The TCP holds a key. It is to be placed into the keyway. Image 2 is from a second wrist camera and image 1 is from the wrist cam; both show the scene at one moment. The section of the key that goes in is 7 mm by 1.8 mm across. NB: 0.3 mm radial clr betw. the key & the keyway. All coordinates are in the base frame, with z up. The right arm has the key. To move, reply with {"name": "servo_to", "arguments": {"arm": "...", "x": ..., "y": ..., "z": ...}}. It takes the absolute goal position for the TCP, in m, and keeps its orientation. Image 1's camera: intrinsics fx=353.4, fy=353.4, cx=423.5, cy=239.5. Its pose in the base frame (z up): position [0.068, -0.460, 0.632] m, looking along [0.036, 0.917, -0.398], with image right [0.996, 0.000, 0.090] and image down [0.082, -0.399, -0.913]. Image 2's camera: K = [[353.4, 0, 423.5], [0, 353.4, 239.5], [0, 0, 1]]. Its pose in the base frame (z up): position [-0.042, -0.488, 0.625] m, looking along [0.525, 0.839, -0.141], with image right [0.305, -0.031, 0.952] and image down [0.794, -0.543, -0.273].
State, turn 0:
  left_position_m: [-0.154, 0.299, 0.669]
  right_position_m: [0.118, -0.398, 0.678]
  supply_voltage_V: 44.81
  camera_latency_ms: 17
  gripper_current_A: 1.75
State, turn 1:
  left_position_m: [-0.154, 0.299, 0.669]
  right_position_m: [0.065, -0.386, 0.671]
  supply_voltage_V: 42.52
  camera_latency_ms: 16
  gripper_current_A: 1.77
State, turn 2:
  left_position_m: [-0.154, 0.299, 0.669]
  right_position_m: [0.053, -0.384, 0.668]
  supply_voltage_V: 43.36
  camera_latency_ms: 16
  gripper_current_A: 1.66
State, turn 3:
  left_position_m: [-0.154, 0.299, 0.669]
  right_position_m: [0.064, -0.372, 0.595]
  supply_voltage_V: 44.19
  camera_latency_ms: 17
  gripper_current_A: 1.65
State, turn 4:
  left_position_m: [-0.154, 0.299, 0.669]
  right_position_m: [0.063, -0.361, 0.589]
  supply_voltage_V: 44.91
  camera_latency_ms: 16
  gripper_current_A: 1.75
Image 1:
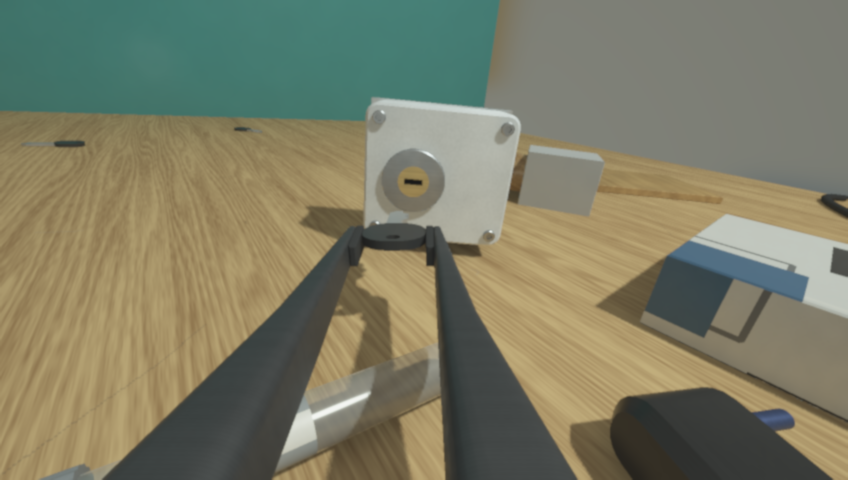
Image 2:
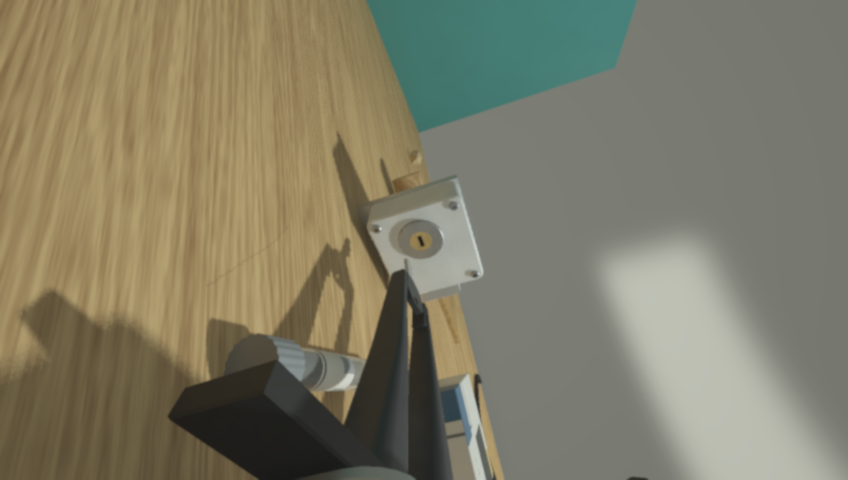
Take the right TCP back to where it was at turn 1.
{"name": "servo_to", "arguments": {"arm": "right", "x": 0.065, "y": -0.386, "z": 0.671}}
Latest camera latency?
16 ms
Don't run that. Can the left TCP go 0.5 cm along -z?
{"name": "servo_to", "arguments": {"arm": "left", "x": -0.154, "y": 0.299, "z": 0.664}}
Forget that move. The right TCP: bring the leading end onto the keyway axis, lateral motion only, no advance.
{"name": "servo_to", "arguments": {"arm": "right", "x": 0.067, "y": -0.361, "z": 0.596}}
